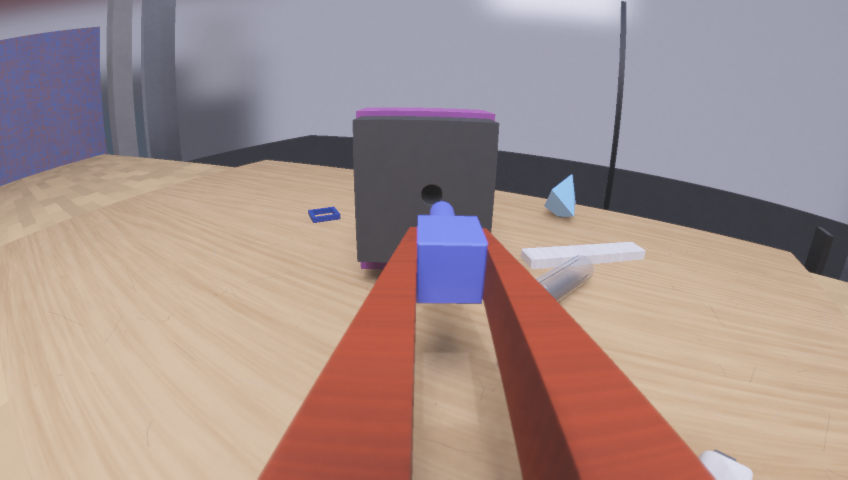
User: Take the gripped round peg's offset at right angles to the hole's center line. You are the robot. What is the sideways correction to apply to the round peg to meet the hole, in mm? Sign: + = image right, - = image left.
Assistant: -3.3 mm

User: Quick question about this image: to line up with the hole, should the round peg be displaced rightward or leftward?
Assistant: It should be displaced leftward.

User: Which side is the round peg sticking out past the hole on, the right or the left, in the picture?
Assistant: right
